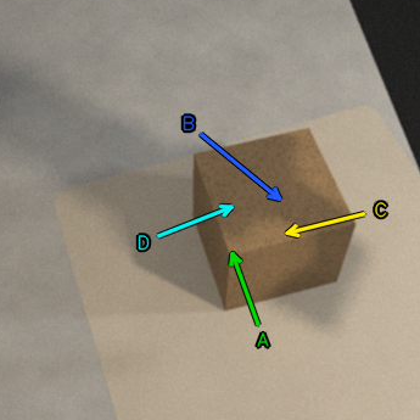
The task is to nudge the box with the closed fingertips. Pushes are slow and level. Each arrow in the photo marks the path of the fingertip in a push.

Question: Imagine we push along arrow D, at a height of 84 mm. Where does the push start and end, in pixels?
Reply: From (158, 236) to (231, 207)

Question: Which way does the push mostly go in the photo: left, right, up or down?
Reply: right

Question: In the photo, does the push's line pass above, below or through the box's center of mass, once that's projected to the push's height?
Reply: Through it

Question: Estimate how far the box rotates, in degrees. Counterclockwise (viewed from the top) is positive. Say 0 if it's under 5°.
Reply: 0
